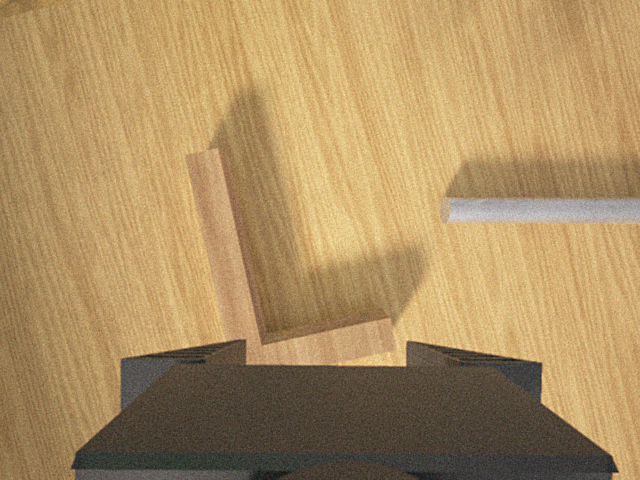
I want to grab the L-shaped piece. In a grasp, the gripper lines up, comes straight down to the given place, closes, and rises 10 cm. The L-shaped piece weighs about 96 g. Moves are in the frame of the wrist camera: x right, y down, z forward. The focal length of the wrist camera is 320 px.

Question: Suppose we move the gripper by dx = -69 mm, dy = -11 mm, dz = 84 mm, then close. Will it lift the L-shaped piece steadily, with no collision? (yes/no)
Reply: yes

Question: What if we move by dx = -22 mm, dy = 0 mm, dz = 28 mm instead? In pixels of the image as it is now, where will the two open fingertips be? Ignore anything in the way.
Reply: [218, 333] and [353, 334]

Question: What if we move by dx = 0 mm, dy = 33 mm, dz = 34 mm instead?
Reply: [259, 387] and [390, 388]

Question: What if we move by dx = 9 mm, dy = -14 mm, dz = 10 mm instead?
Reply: [270, 315] and [419, 317]

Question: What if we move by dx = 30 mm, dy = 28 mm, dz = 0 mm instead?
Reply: [309, 409] and [468, 411]
